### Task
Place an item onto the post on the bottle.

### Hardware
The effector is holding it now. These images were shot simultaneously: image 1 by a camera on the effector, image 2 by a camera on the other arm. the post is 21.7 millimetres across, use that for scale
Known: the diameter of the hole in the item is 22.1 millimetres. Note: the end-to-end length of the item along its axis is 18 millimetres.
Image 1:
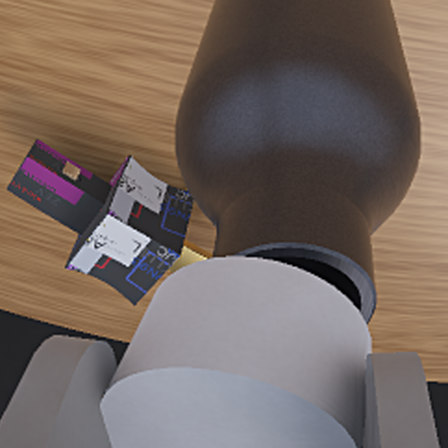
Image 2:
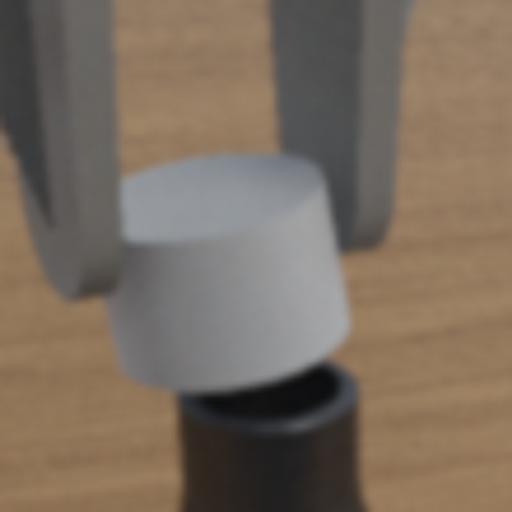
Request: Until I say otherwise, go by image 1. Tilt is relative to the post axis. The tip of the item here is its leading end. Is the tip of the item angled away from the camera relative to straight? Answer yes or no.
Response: yes

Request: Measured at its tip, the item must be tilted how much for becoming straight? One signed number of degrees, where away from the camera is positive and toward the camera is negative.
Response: -4°

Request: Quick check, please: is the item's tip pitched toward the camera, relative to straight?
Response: No

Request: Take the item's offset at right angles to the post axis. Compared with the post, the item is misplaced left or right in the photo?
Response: Left

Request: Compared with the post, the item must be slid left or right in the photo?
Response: Right

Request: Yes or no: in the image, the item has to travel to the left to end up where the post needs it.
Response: No

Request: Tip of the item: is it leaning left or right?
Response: Right.
